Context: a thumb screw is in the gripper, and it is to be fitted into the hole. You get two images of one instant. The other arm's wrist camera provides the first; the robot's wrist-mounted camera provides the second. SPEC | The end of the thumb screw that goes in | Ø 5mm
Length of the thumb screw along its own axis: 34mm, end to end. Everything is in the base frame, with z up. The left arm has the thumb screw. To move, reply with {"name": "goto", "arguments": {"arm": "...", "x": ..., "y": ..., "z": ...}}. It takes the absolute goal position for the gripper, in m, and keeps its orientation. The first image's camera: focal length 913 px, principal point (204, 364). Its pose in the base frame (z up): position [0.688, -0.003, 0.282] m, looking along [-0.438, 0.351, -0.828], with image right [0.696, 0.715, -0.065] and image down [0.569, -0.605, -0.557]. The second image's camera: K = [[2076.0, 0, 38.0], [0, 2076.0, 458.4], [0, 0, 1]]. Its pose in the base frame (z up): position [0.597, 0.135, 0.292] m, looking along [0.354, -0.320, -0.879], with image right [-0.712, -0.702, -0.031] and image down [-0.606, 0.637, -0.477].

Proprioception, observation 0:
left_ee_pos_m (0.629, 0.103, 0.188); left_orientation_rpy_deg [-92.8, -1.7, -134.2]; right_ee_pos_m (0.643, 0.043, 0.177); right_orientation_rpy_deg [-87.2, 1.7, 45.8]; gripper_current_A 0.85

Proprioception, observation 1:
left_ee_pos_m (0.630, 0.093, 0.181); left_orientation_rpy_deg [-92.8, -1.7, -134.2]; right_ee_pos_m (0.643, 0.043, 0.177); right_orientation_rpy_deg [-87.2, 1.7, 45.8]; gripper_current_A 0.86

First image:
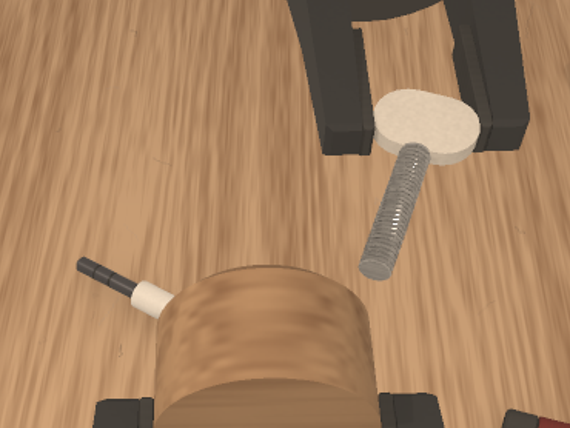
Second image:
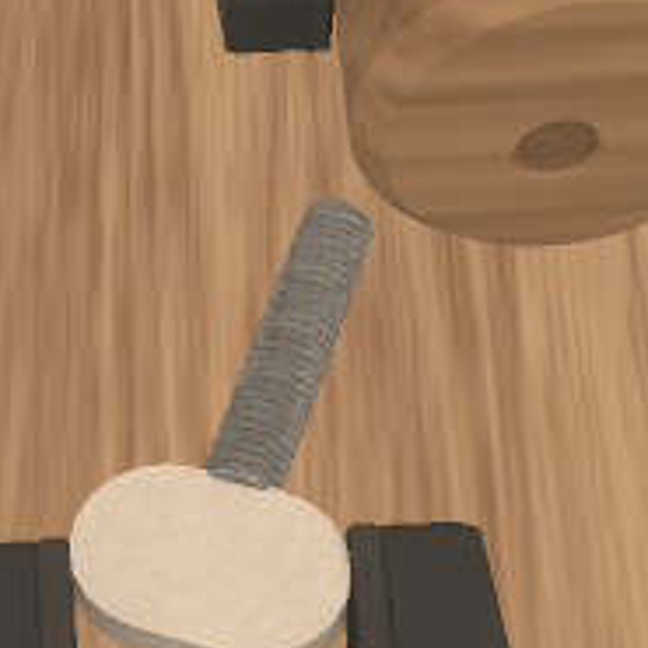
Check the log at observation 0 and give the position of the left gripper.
(0.629, 0.103, 0.188)
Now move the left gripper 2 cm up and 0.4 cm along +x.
{"name": "goto", "arguments": {"arm": "left", "x": 0.634, "y": 0.093, "z": 0.201}}
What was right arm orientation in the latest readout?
[-87.2, 1.7, 45.8]
